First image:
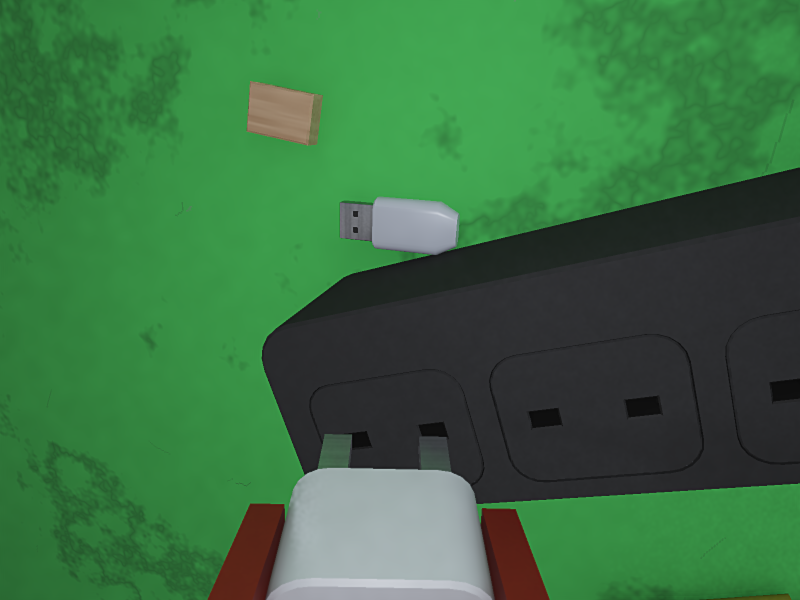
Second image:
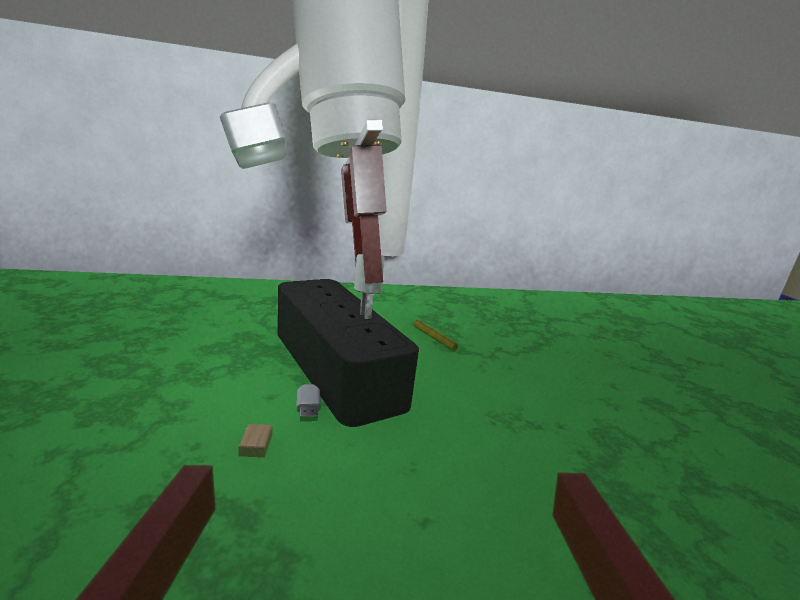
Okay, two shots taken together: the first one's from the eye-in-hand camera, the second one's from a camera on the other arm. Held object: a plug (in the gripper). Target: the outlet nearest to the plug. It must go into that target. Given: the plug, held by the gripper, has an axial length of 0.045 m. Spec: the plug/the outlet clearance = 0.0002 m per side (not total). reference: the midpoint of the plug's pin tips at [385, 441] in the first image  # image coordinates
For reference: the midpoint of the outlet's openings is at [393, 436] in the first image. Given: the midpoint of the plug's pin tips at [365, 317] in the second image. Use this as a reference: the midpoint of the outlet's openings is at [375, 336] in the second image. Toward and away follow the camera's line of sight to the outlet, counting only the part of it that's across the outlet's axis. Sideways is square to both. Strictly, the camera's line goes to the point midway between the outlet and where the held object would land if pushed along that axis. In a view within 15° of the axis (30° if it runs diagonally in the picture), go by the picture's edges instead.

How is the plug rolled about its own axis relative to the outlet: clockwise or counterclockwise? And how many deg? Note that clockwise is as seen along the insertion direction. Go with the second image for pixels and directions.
Clockwise, 20 degrees

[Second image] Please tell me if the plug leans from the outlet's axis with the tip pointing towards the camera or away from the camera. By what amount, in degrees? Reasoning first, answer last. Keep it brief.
Tip at [365, 317]
20 mm back along its center line: [367, 289]
If it were straight, that would be at [367, 291]
The difference has a component of 2.6 px away from the camera
At about 0.47 px/mm, that's 2.6 / 0.47 = 5.5 mm
Its tail end leans asin(5.5 / 20) = 16° that way, so its tip points towards the camera
Answer: Towards, 16 degrees

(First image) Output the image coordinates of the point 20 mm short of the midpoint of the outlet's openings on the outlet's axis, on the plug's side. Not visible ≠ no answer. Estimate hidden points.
[369, 484]

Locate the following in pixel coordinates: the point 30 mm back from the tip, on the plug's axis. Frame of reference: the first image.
[382, 544]

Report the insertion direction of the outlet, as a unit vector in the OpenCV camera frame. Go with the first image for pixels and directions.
[0.27, -0.32, 0.91]

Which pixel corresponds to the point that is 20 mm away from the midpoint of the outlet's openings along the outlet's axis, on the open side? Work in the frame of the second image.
[377, 311]

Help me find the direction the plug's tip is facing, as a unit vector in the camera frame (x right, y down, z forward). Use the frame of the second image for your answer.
[-0.09, 0.99, 0.07]

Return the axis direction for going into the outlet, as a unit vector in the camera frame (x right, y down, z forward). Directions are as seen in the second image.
[-0.11, 0.93, 0.35]

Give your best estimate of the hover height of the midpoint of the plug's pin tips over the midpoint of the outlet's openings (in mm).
14.6 mm

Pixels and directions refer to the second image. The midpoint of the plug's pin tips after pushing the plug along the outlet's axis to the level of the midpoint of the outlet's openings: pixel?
[363, 335]

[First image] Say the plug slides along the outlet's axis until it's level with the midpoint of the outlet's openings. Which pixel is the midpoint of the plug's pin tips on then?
[401, 409]
